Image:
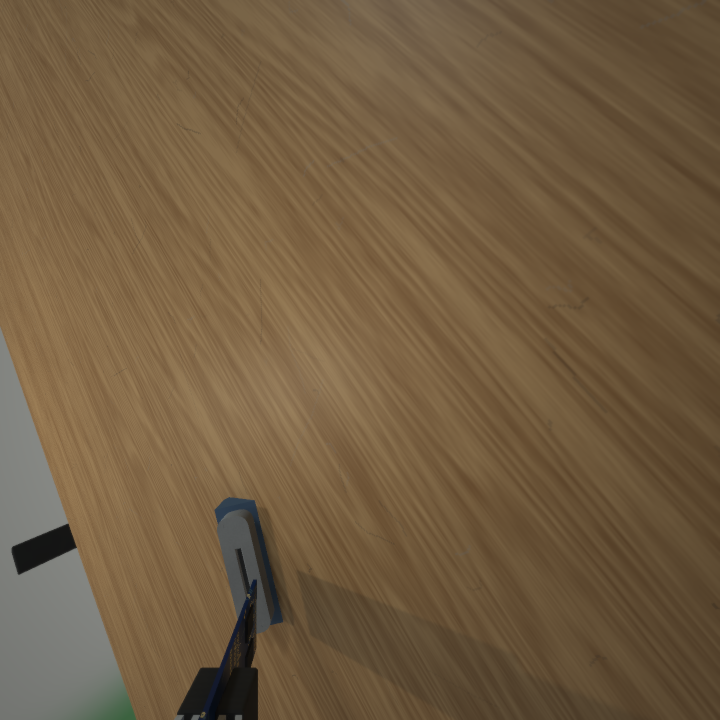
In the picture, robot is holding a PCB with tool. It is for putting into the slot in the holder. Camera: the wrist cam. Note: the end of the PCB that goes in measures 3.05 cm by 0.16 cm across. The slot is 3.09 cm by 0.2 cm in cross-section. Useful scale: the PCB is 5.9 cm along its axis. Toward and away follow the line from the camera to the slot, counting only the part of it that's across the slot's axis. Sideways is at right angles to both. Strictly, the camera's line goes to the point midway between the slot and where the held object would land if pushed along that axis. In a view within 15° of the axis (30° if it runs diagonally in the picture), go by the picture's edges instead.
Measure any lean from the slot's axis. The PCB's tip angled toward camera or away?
away

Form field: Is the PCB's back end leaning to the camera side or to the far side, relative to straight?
The back end leans 3° to the camera side.

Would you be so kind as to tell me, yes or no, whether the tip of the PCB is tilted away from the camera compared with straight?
Yes

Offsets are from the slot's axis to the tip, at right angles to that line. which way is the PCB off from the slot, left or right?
right

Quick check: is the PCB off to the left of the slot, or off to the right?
It's off to the right.

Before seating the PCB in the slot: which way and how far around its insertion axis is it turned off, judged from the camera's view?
clockwise 13°

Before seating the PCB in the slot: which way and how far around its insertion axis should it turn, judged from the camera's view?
counterclockwise 13°

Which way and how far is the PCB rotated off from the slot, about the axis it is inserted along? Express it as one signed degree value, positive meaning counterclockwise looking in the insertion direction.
-13°

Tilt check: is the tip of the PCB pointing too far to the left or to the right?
left

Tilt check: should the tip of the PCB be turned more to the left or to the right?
right

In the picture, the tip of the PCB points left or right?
left

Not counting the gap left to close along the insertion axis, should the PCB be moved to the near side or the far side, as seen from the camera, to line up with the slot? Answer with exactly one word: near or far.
near
